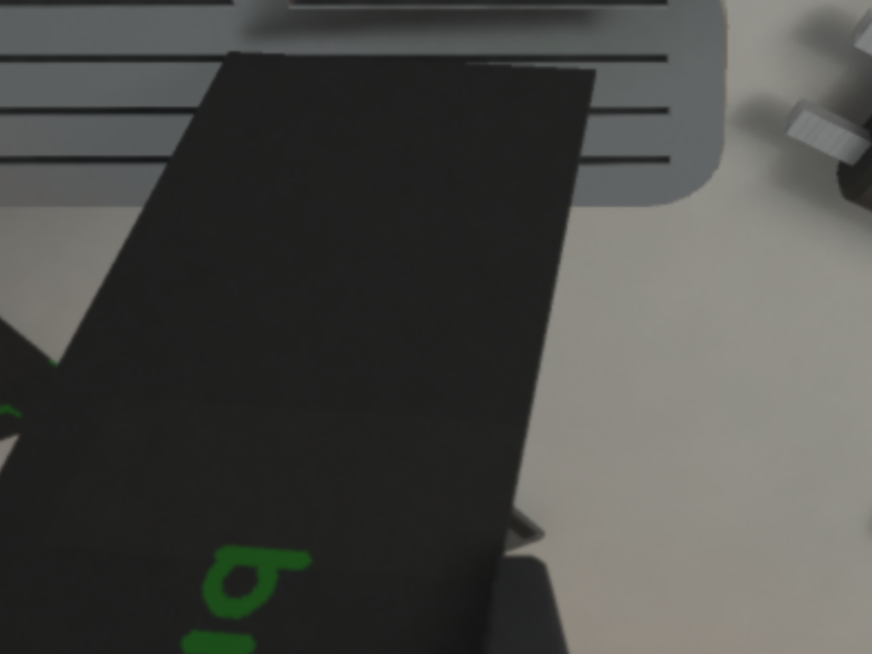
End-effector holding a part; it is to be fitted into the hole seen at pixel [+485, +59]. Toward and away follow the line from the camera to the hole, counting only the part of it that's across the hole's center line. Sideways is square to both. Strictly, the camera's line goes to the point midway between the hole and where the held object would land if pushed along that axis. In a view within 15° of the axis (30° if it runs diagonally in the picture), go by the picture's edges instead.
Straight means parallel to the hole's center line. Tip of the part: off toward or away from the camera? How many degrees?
Toward, 15°
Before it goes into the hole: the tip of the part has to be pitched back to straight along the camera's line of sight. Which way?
Away from the lens
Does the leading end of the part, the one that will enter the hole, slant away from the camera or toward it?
toward
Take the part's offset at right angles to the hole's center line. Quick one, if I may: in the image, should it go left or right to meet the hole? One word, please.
right
